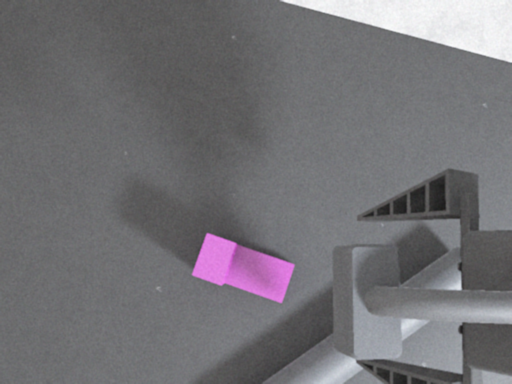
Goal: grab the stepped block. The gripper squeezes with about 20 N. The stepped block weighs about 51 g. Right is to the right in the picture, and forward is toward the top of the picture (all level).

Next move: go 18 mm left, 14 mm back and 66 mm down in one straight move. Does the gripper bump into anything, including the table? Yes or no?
Yes
